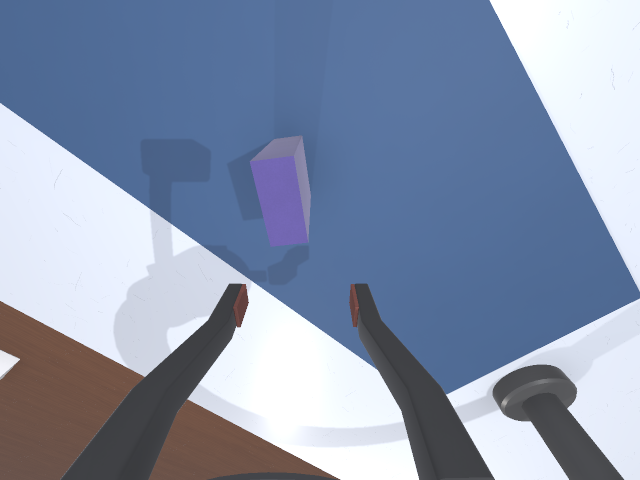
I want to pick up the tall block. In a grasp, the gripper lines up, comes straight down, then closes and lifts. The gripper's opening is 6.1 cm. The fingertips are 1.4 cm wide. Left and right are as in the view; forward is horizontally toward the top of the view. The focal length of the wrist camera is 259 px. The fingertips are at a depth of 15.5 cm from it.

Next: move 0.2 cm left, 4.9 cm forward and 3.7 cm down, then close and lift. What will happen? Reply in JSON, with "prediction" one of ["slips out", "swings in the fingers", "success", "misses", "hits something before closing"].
{"prediction": "success"}

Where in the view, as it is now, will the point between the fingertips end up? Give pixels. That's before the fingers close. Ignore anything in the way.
(296, 193)

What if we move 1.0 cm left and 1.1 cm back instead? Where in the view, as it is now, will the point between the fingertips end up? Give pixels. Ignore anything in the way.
(283, 307)

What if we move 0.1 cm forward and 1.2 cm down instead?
(299, 279)

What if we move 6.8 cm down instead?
(304, 239)

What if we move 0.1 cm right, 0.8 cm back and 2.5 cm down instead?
(303, 278)

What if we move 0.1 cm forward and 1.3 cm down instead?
(300, 279)

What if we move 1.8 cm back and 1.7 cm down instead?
(301, 297)

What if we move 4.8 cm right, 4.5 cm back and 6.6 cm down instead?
(358, 284)
